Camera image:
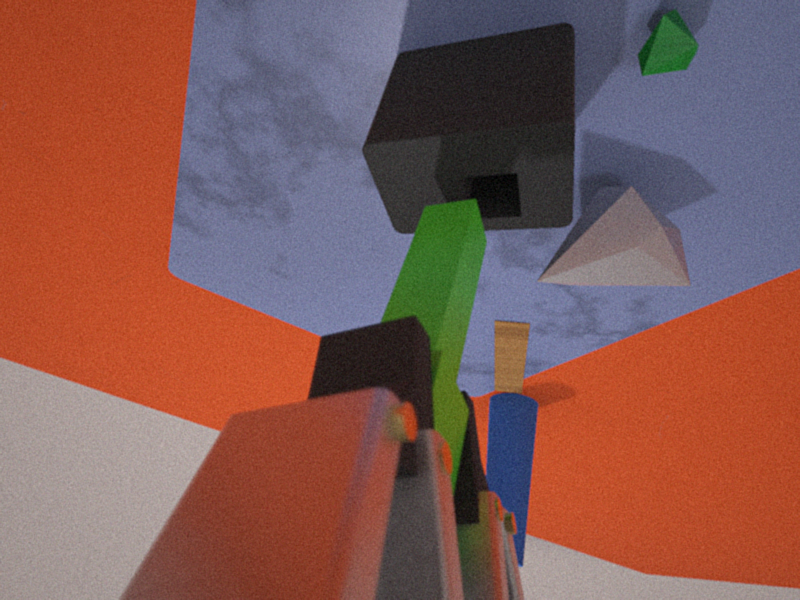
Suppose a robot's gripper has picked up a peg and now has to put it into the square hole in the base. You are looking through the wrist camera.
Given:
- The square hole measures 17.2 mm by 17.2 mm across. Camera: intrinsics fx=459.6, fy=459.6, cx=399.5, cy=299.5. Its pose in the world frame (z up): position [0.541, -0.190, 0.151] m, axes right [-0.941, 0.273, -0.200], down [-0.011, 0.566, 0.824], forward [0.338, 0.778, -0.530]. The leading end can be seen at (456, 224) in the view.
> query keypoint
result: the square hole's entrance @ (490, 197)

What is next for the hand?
Tilt the peg's rear end 4° right and 10° away from the camera, pivoting on its leading end. Roll it 6° clockwise, as seen from its rear end. Move the peg 8 mm right and 3 mm towards the camera. Then guide it straight in.

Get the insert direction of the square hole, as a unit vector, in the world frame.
[0.00, 0.00, -1.00]

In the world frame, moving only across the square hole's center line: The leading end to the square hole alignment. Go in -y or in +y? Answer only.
-y

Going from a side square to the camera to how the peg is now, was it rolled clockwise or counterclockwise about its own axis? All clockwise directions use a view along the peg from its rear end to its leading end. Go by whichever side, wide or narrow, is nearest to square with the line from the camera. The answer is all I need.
Counterclockwise

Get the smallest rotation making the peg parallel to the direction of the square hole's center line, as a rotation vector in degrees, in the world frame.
[-10, -1, 0]

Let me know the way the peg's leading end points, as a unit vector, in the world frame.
[-0.02, 0.18, -0.98]

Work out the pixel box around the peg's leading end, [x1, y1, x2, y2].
[425, 199, 487, 246]

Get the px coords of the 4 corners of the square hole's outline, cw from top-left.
(456, 177), (517, 172), (521, 216), (466, 219)

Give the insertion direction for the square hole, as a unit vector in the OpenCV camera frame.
[0.20, -0.82, 0.53]

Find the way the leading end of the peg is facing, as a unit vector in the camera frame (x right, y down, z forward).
[0.26, -0.71, 0.65]

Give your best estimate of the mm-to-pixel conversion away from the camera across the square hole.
2.5

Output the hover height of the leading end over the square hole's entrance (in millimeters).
9 mm

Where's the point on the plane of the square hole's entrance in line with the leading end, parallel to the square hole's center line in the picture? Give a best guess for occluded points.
(460, 201)

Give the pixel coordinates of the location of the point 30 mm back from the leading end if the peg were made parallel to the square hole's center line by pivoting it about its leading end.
(441, 309)
